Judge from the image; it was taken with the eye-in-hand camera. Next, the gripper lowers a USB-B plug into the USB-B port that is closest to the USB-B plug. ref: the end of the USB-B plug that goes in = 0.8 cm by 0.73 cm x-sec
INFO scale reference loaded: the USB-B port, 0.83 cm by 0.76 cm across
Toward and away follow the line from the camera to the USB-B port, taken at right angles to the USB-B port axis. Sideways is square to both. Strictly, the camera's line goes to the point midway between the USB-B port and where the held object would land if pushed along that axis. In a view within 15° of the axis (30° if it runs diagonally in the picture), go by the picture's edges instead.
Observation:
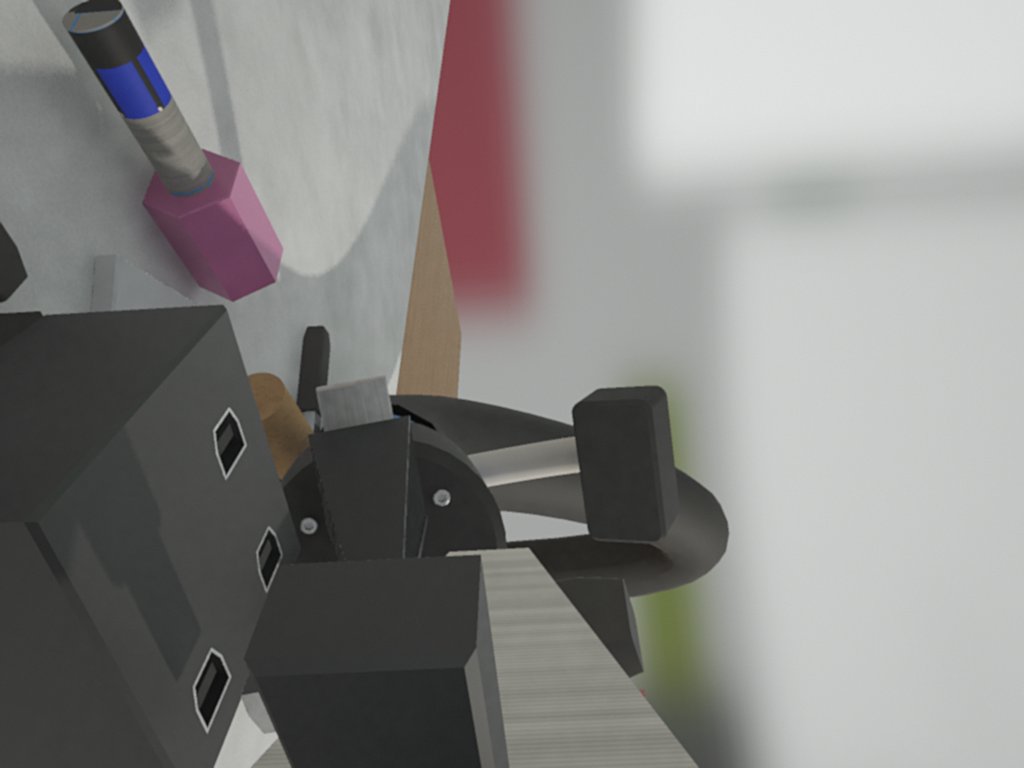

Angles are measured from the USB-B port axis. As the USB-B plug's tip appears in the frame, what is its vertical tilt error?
Tip tilted down

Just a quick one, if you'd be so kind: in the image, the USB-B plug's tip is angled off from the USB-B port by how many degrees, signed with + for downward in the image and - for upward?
+7.4°

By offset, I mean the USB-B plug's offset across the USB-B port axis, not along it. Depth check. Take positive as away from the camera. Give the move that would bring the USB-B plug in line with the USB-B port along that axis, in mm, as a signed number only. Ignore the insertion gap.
+1

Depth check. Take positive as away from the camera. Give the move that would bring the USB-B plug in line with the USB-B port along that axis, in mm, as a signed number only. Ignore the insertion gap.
+1

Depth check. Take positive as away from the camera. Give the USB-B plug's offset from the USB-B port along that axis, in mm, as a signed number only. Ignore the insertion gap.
-1

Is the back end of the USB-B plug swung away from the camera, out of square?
No

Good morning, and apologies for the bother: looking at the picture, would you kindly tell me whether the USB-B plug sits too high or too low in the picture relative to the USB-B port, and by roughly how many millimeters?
Too low, by 1 mm
